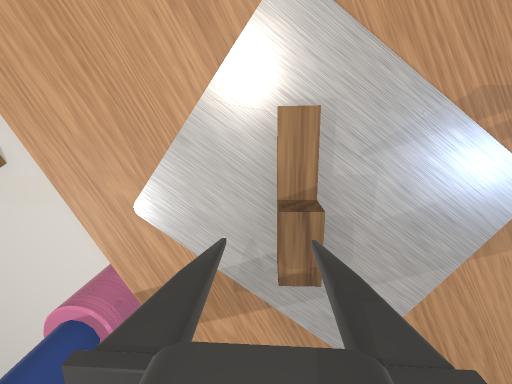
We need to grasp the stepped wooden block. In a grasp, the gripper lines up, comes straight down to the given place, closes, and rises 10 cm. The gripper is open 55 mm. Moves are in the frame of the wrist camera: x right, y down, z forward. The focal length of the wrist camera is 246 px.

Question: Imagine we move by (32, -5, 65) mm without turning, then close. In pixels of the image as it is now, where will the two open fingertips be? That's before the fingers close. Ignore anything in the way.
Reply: (270, 220) and (330, 222)

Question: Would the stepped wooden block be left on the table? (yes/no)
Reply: no

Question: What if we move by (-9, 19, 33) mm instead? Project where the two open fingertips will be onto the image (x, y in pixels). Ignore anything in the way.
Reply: (220, 256) and (290, 258)

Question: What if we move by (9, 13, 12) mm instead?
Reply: (241, 255) and (320, 257)

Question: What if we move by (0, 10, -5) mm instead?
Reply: (225, 257) and (312, 260)

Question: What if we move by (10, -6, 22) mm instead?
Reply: (243, 226) and (318, 228)

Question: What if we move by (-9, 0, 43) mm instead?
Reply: (222, 230) and (289, 232)

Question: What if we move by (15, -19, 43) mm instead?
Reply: (250, 207) and (317, 208)

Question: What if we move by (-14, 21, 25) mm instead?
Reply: (212, 261) and (285, 263)

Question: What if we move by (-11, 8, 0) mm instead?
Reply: (210, 252) and (294, 254)
